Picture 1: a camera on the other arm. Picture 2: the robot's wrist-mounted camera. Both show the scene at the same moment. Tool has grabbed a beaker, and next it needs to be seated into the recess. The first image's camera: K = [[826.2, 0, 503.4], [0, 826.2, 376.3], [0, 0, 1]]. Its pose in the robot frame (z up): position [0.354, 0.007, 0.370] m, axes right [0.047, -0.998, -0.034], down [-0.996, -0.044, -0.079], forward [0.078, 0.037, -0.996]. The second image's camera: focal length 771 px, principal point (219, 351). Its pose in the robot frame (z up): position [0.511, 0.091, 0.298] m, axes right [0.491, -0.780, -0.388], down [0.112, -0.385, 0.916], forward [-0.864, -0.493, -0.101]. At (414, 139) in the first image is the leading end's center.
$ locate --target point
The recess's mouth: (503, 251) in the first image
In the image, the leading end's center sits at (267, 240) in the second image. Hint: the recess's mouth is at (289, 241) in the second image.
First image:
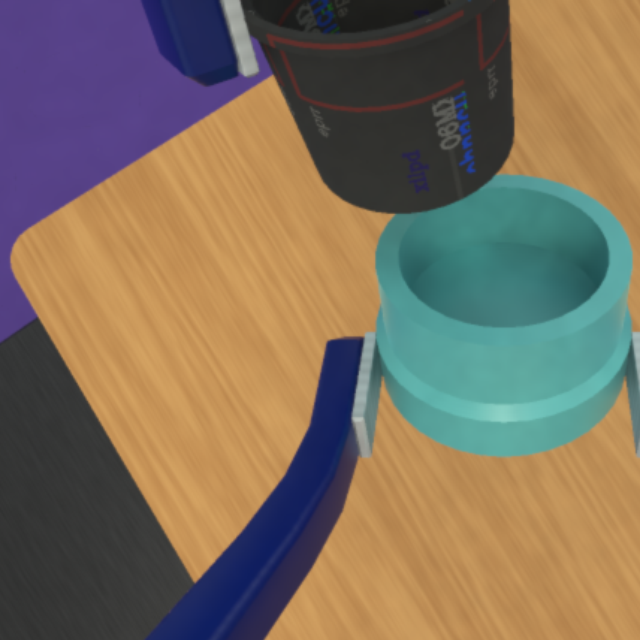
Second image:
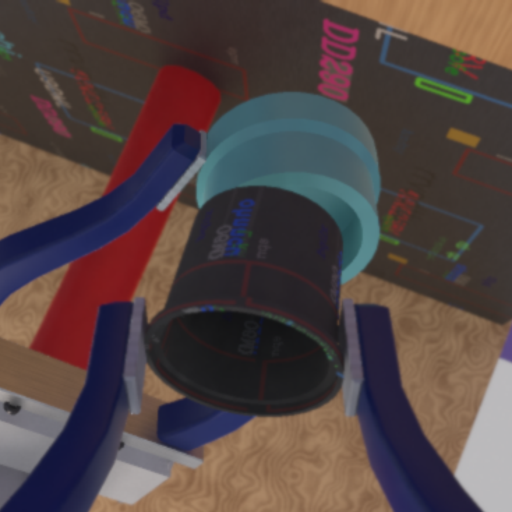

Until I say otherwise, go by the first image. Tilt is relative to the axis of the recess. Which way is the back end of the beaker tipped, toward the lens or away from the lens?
Toward the lens

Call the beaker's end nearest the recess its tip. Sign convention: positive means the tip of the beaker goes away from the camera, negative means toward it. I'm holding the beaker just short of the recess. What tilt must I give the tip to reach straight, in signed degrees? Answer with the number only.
-7.9

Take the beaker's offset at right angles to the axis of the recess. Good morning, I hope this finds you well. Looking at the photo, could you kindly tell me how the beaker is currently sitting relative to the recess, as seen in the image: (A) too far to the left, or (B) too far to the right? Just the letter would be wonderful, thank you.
A

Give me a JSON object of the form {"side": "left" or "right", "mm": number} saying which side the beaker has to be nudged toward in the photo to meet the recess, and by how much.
{"side": "right", "mm": 11.5}

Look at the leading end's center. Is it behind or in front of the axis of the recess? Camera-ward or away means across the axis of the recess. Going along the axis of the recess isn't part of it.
Behind
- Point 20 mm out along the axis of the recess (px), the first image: (503, 125)
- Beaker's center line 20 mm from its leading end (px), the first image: (381, 2)
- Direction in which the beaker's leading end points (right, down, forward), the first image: [0.09, 0.53, 0.84]
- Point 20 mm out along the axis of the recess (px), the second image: (292, 318)
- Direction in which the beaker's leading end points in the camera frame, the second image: [0.18, -0.83, 0.53]
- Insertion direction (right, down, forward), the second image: [0.03, -0.81, 0.59]
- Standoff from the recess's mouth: 13.0 mm
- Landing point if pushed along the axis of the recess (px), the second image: (266, 190)
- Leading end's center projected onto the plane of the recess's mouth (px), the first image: (421, 216)

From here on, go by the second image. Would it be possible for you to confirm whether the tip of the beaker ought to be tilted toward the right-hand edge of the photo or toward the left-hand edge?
It ought to be tilted toward the left-hand edge.
